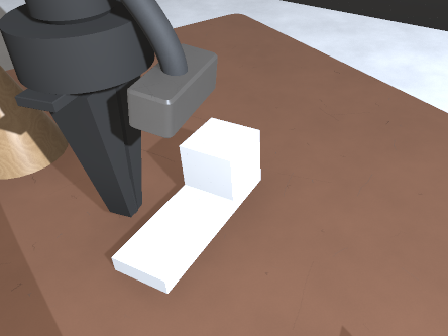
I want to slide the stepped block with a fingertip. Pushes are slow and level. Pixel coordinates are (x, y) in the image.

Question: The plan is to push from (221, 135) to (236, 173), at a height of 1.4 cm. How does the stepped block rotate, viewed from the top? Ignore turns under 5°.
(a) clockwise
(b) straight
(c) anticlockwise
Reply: a
